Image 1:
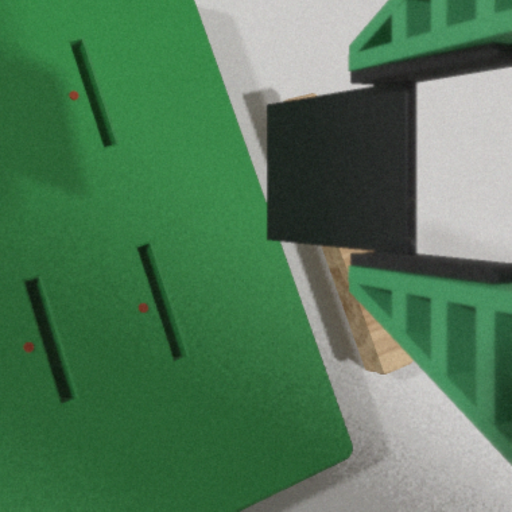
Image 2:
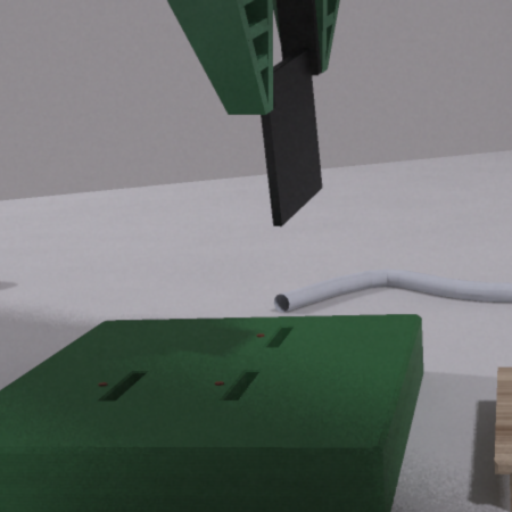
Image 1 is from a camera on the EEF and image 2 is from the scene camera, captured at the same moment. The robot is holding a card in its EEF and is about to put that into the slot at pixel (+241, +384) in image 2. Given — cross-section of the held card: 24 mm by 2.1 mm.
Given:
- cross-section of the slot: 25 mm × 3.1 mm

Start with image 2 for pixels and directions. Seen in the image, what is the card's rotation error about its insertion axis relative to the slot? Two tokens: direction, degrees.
clockwise 13.9

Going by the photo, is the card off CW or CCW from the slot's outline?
It's off 13.9° CW.

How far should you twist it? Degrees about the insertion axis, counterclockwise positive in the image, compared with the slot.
+13.9

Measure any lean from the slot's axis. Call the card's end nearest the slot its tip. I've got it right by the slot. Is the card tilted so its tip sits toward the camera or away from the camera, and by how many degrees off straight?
Tip away from the camera, 13.2°

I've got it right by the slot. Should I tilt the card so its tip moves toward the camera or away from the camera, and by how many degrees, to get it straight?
Tip toward the camera, 13.2°

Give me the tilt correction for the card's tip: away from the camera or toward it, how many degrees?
Toward the camera, 13.2°

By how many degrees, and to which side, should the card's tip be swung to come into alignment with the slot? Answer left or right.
3.1 degrees, left

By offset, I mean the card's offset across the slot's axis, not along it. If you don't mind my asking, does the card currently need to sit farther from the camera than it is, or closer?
closer

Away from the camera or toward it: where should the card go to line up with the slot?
Toward it

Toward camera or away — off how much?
14.4 mm away from the camera.

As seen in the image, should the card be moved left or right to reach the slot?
Left
